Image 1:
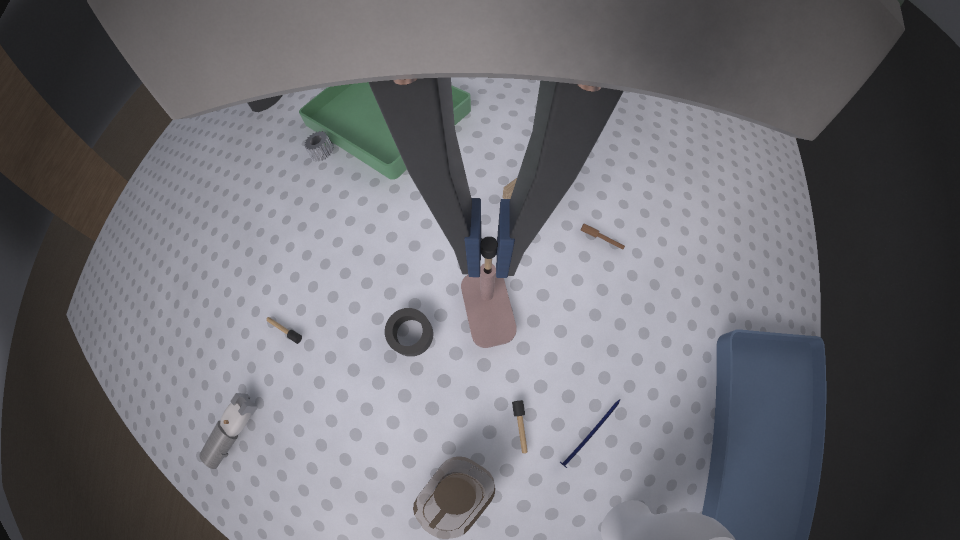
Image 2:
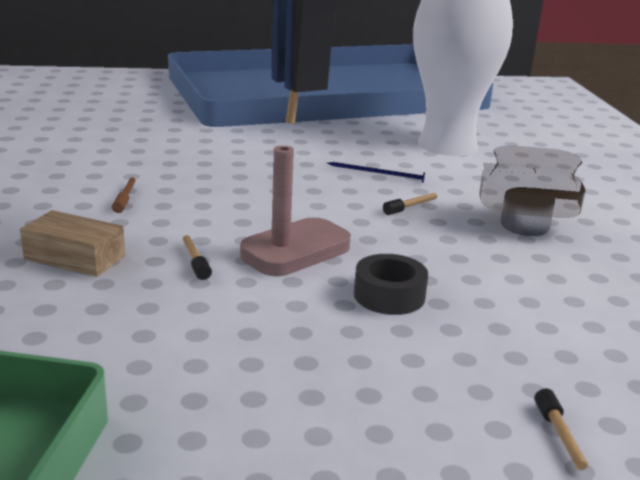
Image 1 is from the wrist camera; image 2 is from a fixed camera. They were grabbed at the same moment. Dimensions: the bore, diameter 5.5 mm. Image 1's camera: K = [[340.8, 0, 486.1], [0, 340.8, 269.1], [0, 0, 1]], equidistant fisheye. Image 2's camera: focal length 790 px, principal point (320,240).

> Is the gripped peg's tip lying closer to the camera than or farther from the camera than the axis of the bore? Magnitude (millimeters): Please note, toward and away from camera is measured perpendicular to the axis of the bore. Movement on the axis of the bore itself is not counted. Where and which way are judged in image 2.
Farther, 1.1 mm
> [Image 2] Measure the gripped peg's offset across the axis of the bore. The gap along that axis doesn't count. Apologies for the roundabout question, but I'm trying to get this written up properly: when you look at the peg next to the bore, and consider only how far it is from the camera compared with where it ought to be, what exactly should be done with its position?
Move it closer to the camera
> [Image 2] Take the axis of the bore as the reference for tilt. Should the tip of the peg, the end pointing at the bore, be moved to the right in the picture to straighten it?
Yes
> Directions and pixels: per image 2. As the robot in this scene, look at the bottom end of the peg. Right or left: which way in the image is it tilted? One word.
left
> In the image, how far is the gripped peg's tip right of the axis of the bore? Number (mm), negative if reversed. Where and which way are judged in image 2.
2.6
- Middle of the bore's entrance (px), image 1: (487,269)
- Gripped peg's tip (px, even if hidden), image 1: (487,266)
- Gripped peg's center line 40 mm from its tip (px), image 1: (489,244)
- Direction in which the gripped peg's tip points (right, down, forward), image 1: [-0.01, 0.25, 0.97]
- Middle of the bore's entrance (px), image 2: (283,148)
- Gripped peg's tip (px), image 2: (290,122)
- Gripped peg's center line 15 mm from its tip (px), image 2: (294,93)
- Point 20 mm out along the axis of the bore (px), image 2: (285,110)
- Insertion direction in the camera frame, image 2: [-0.05, 0.89, 0.45]
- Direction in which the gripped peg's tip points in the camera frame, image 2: [-0.15, 0.91, 0.39]
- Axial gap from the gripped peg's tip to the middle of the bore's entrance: 13.2 mm
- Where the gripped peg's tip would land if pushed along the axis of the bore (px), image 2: (289,148)
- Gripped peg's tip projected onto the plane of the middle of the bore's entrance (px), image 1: (487,274)
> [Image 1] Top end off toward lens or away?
toward
